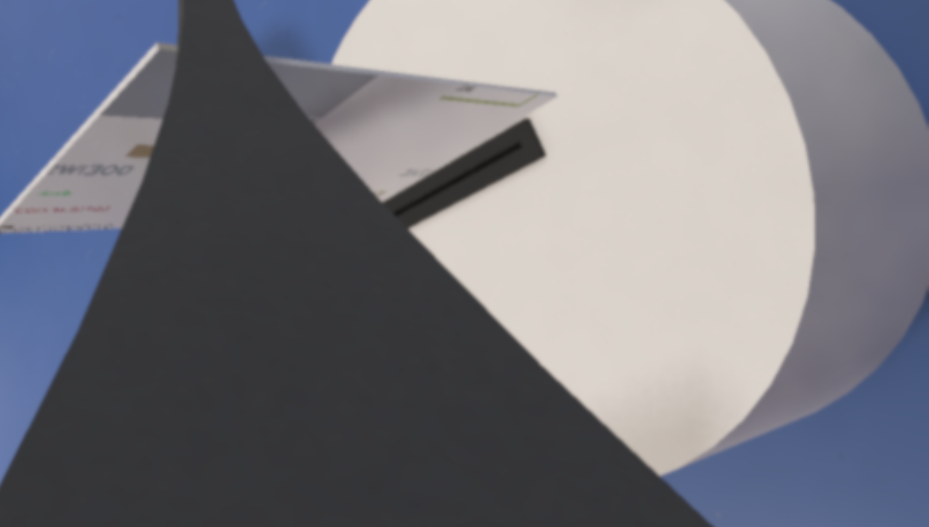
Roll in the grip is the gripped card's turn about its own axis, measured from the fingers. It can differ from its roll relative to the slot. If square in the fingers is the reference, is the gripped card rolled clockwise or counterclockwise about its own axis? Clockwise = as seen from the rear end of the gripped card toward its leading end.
Clockwise
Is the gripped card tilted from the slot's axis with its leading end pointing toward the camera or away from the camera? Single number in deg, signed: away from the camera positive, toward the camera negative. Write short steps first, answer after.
Leading end at [442, 162]
50 mm back along its center line: [255, 158]
If it were straight, that would be at [239, 168]
The difference has a component of 15.6 px toward the camera
At about 3.48 px/mm, that's 15.6 / 3.48 = 4.5 mm
Its rear end leans asin(4.5 / 50) = 5° that way, so its leading end points away from the camera
=> +5
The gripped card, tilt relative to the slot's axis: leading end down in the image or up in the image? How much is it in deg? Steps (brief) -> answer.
Leading end at [442, 162]
50 mm back along its center line: [255, 158]
If it were straight, that would be at [239, 168]
The difference has a component of 8.5 px up in the image
At about 5.97 px/mm, that's 8.5 / 5.97 = 1.4 mm
Its rear end leans asin(1.4 / 50) = 2° that way, so its leading end points down in the image
=> 2° down
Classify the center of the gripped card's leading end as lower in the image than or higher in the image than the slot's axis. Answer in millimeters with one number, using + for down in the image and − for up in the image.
-5.8
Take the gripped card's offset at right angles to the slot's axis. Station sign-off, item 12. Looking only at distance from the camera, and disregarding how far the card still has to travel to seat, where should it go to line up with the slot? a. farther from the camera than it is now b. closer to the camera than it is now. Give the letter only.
a
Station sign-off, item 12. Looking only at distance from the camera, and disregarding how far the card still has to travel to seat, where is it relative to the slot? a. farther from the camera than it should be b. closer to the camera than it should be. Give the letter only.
b
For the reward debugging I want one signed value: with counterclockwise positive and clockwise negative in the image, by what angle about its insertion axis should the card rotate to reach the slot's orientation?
-2°
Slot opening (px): [442, 187]
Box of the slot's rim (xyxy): [379, 143, 518, 224]
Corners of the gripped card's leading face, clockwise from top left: [355, 212], [549, 96], [551, 100], [356, 216]
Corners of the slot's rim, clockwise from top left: [379, 219], [516, 143], [518, 148], [381, 224]
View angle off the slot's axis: 41°
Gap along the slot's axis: 47.0 mm
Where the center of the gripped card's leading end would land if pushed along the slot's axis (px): [580, 159]
